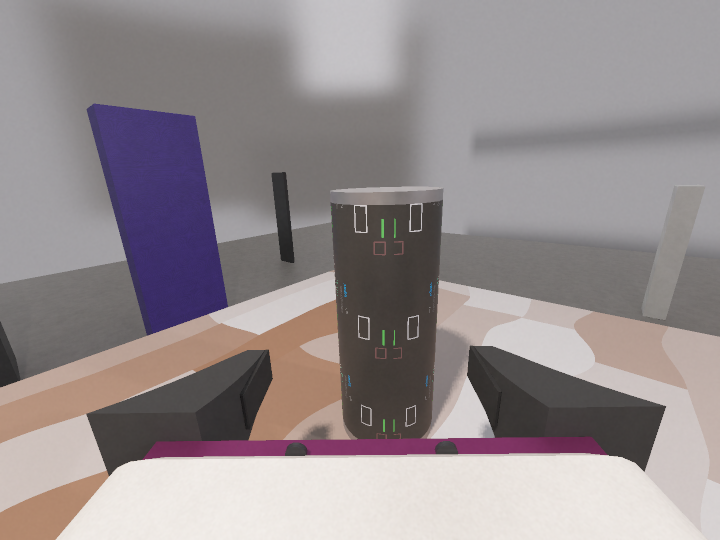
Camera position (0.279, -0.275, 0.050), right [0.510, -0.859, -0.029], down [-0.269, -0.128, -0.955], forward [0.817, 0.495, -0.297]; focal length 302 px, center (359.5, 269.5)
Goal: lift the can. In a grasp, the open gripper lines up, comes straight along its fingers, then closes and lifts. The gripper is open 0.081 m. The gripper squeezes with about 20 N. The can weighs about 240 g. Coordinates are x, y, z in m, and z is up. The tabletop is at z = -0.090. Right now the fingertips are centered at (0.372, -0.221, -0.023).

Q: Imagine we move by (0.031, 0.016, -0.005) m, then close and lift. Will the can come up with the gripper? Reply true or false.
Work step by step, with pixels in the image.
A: Open fingertips: (294, 332) and (448, 329)
Their height above the table: 0.062 m
Way in: clear.
The fingers overlap it by 0.020 m from their tips.
Width at the pads: 0.049 m
Once gripped, the pads press on it about 15° from head-on.
Weight: about 240 g
Center of mass: (386, 316)
The pads can hold that.
Answer: true

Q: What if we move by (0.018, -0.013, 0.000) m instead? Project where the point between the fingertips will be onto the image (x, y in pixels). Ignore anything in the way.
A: (414, 348)

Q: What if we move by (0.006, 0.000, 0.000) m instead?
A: (375, 354)
